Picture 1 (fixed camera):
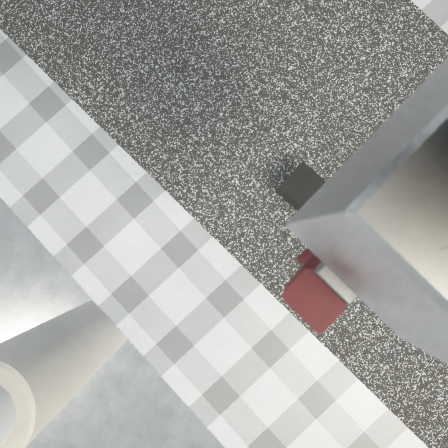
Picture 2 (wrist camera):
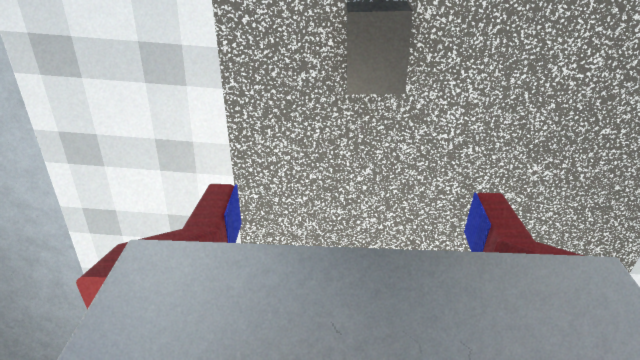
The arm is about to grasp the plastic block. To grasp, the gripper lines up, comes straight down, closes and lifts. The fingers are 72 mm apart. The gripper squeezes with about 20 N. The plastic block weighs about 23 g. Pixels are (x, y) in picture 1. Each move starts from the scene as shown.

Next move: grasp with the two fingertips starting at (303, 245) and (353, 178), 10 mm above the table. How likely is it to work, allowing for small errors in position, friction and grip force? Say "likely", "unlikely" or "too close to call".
too close to call

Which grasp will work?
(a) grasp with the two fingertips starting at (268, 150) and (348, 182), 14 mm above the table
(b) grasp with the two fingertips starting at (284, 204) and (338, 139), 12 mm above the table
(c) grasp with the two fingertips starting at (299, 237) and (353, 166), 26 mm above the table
(b)

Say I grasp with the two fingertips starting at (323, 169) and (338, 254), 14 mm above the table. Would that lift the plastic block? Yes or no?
No

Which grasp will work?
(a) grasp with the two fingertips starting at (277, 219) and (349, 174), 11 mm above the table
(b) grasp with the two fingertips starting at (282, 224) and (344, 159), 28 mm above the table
(a)

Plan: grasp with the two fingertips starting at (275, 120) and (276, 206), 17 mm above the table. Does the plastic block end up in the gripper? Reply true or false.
false
